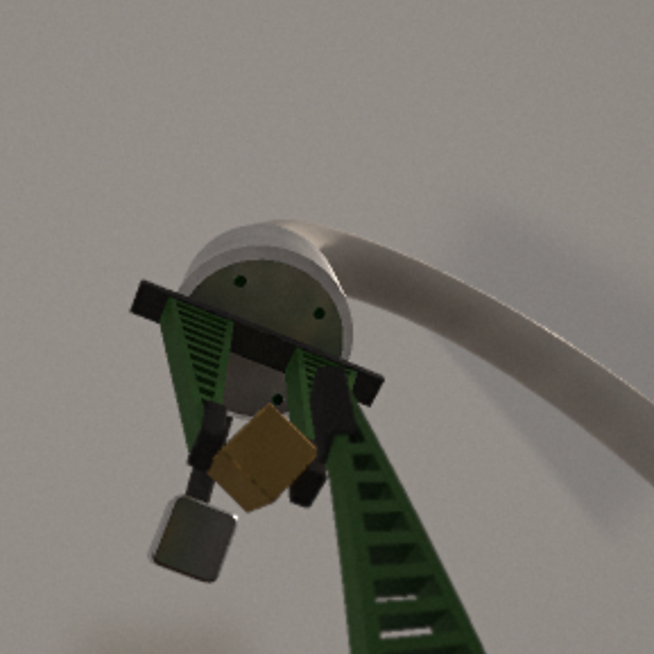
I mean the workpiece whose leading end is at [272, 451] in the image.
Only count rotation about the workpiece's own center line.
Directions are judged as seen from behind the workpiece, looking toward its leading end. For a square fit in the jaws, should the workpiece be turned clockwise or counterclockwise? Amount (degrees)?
25° clockwise
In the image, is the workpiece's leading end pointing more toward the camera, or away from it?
Toward
